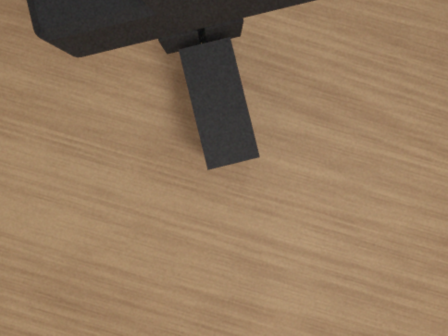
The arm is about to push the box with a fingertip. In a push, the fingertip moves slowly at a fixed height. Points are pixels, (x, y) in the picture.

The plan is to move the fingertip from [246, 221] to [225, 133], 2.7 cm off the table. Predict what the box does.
It slides along with almost no turn.
